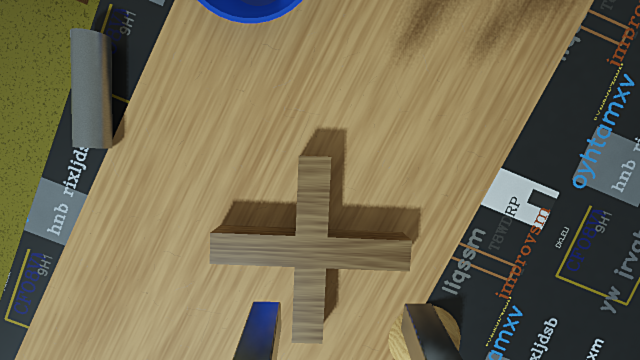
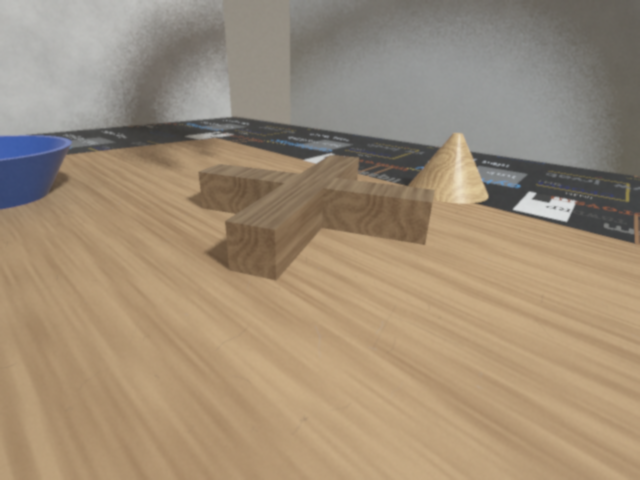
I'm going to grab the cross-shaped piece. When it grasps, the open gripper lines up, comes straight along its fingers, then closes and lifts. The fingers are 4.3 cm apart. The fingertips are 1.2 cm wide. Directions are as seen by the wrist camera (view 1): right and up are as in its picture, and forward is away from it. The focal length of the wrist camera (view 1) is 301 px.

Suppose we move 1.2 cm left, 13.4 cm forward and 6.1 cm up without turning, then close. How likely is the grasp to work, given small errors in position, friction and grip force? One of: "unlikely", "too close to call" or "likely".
likely

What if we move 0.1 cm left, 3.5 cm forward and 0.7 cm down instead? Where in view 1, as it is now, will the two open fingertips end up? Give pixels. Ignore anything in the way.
(288, 297) and (379, 298)

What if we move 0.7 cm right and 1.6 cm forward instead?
(304, 297) and (409, 298)
